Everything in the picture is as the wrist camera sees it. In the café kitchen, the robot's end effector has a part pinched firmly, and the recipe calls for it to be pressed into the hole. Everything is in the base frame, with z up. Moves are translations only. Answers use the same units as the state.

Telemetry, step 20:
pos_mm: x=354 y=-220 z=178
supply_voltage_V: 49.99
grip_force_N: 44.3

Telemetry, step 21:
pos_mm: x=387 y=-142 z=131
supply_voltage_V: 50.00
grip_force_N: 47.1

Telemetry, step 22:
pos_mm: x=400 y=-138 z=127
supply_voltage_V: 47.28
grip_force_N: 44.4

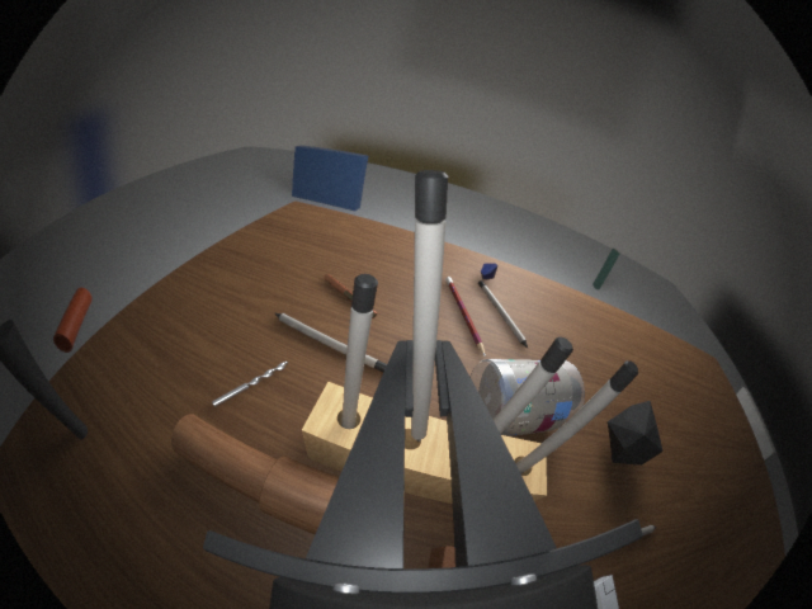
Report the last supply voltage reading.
47.28 V
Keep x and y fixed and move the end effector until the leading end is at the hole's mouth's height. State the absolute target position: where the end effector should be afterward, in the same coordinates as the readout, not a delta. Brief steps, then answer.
Now at x=400 y=-138 z=127
Move by x=0 y=0 z=-12
x: 400 + 0 = 400
y: -138 + 0 = -138
z: 127 - 12 = 115
So: x=400 y=-138 z=115
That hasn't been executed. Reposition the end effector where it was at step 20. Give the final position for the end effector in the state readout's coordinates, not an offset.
x=354 y=-220 z=178
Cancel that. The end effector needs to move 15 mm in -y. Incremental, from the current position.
x=0 y=-15 z=0
